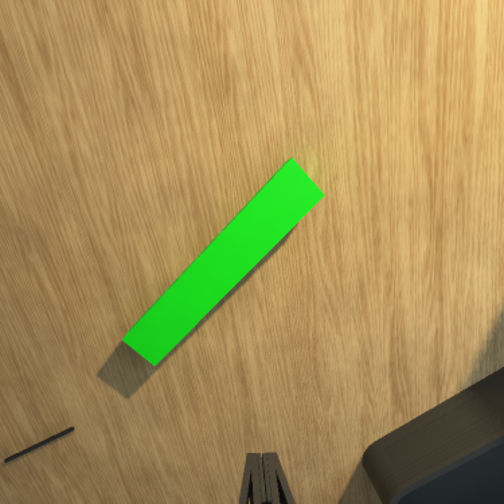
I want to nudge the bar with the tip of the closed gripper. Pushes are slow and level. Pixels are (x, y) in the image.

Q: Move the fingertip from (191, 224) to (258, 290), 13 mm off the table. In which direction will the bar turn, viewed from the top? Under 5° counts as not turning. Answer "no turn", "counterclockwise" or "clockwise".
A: clockwise
